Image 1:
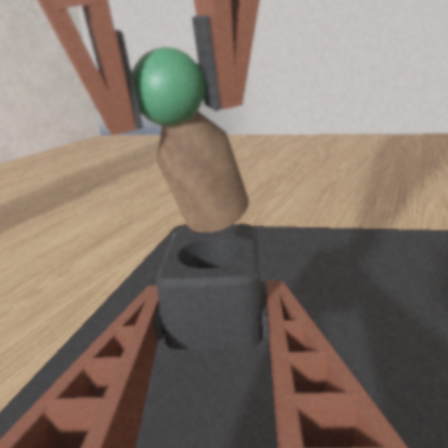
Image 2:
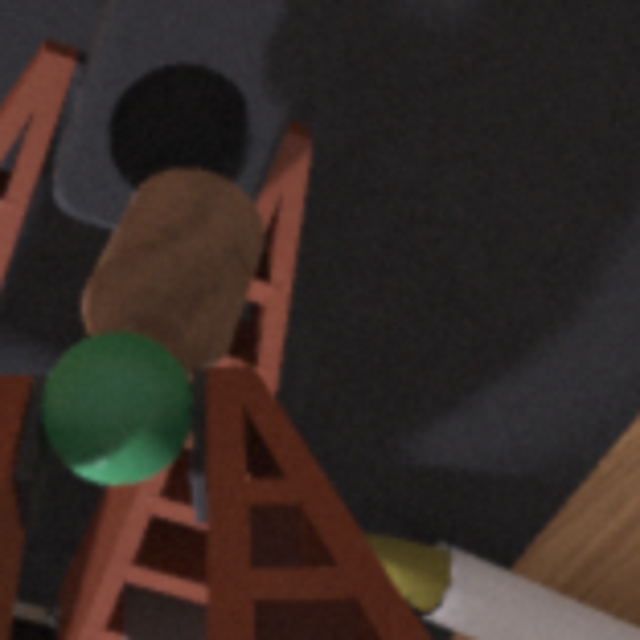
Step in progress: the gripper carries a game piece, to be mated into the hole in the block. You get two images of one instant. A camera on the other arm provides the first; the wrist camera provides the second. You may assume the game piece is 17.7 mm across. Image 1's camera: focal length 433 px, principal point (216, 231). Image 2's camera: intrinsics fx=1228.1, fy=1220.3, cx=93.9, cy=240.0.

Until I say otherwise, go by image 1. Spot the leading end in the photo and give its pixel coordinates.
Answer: (217, 209)

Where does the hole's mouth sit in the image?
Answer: (211, 252)

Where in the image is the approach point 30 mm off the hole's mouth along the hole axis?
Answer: (201, 150)

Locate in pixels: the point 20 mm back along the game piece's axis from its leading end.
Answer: (191, 146)

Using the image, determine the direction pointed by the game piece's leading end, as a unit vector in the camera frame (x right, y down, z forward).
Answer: [0.30, 0.71, 0.63]

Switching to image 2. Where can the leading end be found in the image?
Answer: (196, 226)

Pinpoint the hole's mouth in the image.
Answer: (181, 136)

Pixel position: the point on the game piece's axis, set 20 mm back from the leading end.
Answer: (155, 321)

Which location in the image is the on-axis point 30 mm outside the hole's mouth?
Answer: (200, 208)

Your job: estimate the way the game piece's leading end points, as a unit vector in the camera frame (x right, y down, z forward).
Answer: [0.30, -0.56, 0.78]

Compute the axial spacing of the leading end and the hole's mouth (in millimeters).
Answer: 15.5

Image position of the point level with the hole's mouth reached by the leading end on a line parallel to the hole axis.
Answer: (187, 188)

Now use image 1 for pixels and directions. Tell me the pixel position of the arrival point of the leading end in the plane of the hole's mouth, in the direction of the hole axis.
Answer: (221, 262)

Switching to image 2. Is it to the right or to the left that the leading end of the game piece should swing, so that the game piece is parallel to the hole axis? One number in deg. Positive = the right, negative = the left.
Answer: -21

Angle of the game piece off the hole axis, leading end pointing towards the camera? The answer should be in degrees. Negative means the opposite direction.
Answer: +10

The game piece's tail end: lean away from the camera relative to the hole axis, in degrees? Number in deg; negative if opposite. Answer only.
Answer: +10

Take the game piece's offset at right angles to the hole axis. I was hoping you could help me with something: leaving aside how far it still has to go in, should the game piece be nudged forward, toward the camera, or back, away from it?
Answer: forward

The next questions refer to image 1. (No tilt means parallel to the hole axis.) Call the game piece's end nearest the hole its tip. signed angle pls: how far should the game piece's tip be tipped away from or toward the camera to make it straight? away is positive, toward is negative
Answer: -18°
